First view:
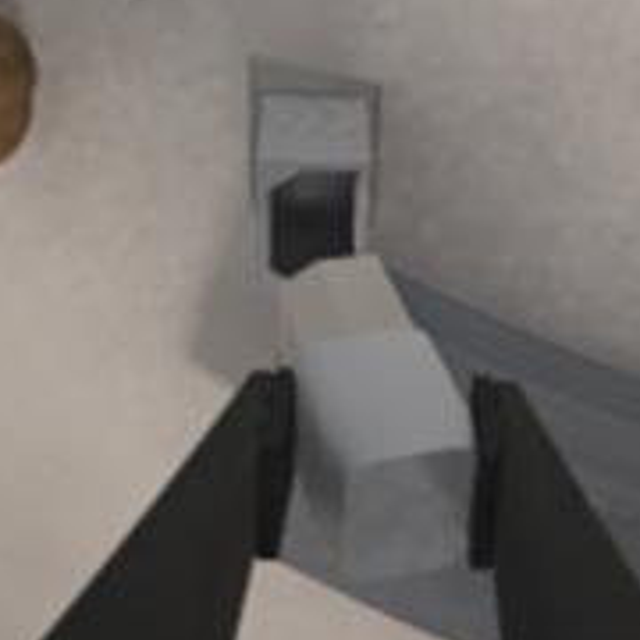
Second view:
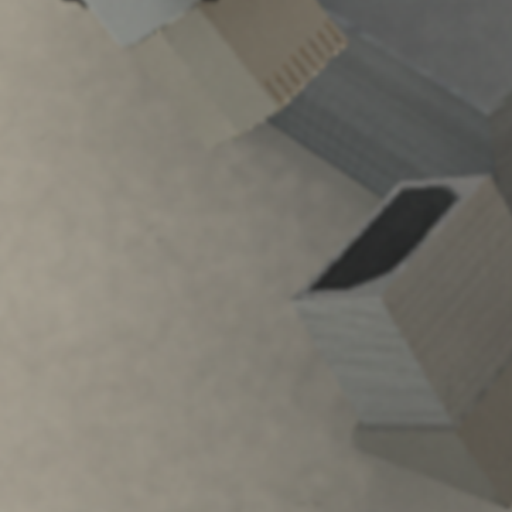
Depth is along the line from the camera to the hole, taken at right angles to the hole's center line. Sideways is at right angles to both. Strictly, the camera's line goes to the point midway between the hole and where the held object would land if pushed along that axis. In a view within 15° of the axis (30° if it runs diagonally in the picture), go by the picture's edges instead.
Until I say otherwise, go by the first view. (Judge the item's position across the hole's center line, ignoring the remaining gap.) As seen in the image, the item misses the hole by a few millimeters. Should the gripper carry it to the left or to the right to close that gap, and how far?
To the left, 2.0 mm
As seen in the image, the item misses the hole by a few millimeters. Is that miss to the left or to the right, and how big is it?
To the right, 2.0 mm
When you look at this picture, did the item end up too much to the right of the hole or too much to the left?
right
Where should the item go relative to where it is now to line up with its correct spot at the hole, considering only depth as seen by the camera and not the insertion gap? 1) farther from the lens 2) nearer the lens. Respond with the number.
1
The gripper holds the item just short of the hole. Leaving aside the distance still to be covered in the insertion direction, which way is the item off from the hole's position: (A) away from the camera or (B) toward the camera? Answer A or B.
B
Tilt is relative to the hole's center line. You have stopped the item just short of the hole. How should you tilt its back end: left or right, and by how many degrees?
Left, 13.3°
